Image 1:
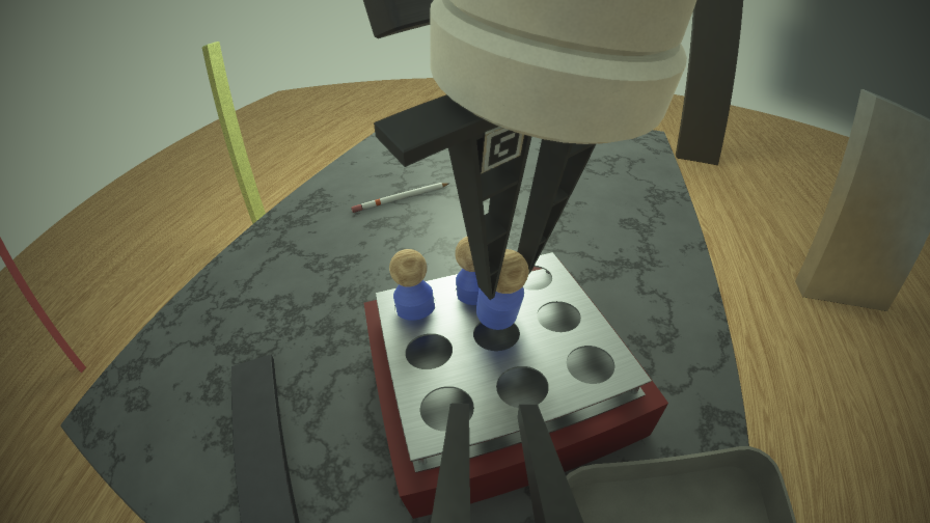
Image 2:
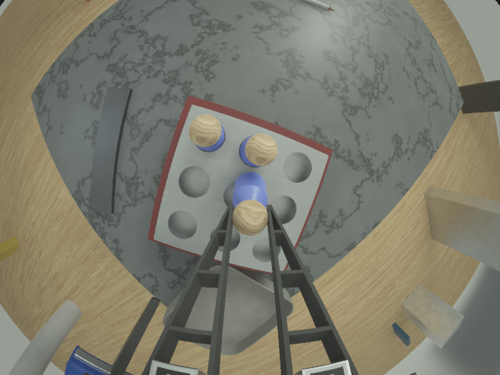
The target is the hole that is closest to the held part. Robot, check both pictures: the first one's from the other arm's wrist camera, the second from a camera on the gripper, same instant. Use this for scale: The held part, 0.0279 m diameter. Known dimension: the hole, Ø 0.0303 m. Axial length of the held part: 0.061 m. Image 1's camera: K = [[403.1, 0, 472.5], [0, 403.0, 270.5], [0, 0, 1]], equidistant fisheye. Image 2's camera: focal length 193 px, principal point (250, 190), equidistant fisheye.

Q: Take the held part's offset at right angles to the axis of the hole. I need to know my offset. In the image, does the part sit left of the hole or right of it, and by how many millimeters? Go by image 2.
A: Right of it, 9.5 mm

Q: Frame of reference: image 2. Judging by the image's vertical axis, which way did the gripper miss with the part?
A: Up

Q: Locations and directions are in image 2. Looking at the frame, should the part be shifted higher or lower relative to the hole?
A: Lower

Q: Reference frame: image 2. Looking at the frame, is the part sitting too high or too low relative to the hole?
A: Too high

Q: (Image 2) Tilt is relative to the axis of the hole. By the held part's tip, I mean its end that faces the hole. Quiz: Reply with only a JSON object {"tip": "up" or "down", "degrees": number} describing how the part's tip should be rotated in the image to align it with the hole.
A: {"tip": "down", "degrees": 19.1}

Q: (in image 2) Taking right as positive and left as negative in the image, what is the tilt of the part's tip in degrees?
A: 6.4°

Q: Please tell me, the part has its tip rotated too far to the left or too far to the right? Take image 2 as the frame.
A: Too far to the right.
